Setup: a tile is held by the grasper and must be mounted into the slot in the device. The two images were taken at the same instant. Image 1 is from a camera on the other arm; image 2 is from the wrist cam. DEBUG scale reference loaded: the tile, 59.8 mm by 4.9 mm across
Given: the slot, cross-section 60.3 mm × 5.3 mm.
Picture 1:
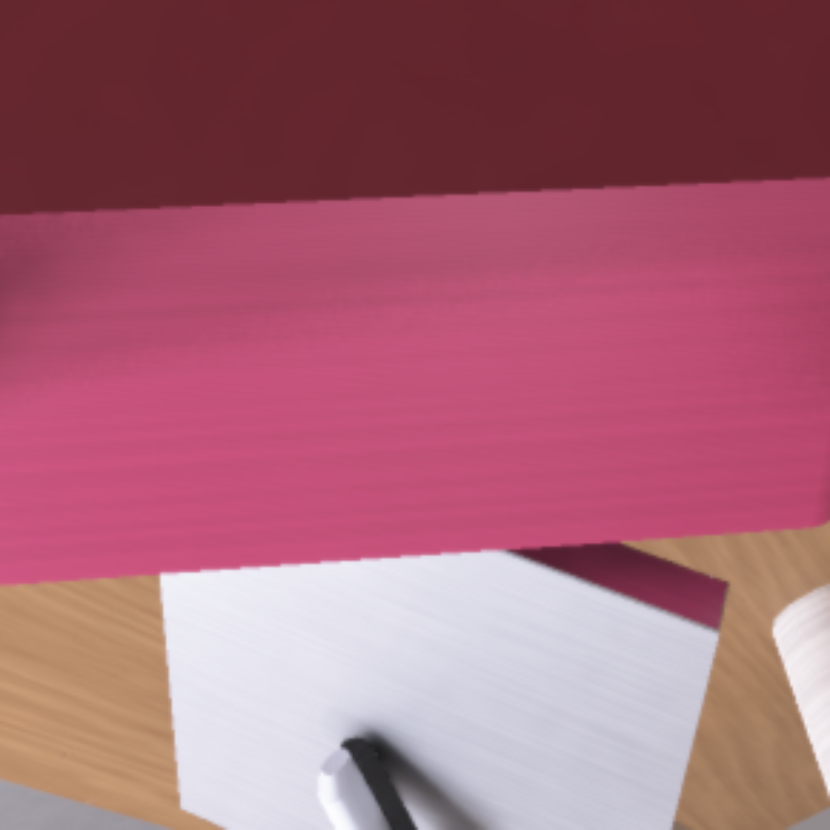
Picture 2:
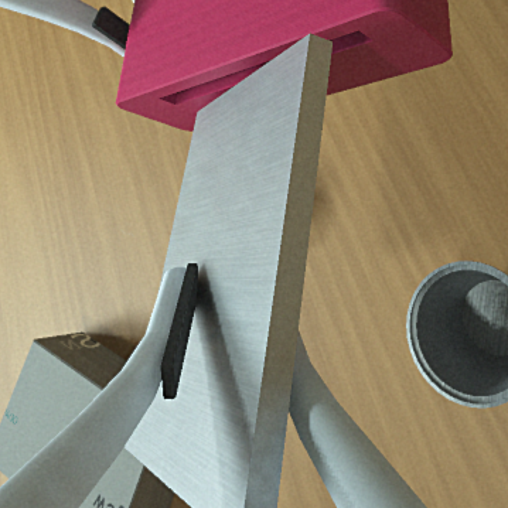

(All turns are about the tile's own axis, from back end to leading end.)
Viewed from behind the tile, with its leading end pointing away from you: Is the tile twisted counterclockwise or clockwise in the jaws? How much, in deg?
clockwise, 28 degrees
